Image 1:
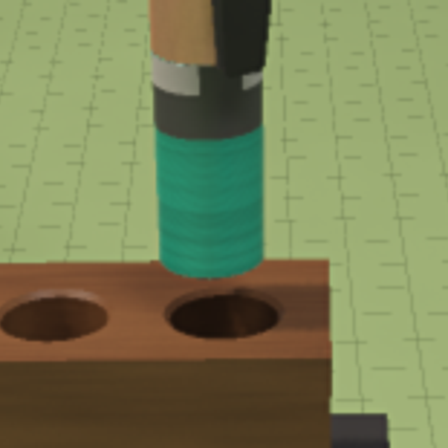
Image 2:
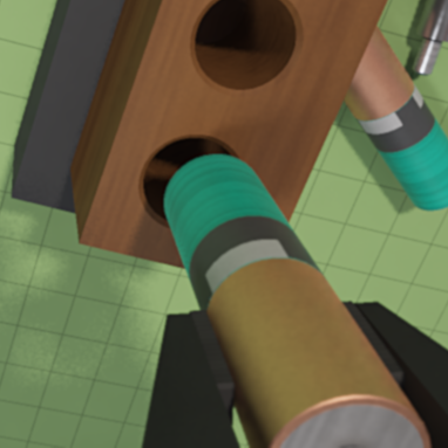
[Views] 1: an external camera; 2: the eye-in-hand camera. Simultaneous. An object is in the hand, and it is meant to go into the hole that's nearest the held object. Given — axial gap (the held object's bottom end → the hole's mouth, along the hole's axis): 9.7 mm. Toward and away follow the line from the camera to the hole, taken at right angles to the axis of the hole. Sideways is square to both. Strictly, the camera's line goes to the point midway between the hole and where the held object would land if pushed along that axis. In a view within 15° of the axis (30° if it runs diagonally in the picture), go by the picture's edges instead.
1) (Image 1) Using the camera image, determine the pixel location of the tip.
(212,257)
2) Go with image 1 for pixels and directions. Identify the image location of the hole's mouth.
(224,312)
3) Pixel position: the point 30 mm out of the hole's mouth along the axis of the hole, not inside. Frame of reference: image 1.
(220,147)
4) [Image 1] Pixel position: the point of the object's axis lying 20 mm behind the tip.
(209,146)
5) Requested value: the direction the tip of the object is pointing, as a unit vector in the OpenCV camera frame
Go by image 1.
[0.04, 0.81, 0.59]
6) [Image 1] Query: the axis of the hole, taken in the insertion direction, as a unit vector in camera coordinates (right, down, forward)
[0.04, 0.81, 0.59]
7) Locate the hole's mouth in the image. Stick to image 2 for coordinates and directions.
(191,184)
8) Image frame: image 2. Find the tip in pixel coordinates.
(212,198)
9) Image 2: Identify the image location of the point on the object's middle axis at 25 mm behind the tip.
(248,269)
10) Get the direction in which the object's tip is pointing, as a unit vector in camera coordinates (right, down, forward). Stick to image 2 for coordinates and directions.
[-0.06, -0.36, 0.93]
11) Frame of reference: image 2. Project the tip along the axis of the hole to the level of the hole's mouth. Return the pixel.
(201,177)
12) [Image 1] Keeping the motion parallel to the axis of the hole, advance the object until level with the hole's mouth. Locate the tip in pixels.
(213,309)
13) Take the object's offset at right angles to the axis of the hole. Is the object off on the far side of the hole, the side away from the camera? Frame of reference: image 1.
Yes
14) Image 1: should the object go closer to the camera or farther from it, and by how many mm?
closer to the camera, 1 mm
